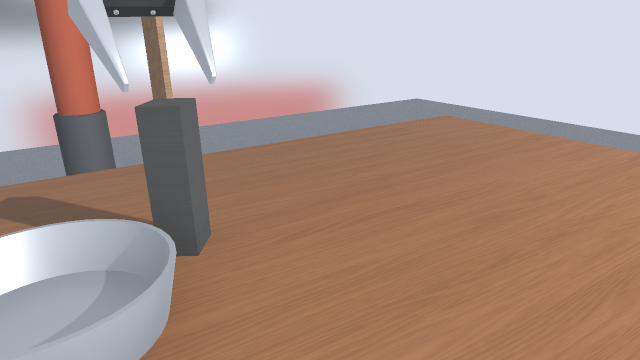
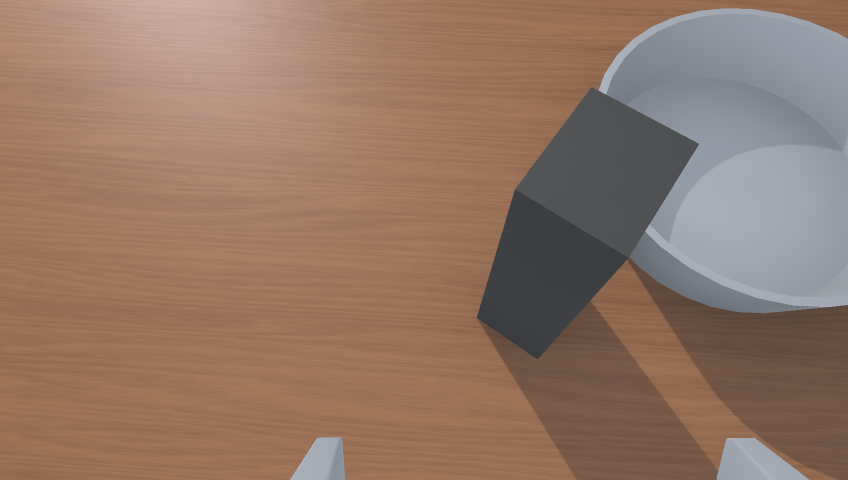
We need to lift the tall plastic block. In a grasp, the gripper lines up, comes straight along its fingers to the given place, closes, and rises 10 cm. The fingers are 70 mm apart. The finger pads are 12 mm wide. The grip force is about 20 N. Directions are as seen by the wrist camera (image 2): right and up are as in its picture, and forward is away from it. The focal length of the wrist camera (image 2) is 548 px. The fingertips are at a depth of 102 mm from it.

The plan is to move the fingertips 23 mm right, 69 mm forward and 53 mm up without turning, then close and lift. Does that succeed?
Yes.

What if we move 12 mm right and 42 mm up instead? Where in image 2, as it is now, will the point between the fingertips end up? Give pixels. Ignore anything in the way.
(596, 234)

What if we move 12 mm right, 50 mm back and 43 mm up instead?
(760, 215)
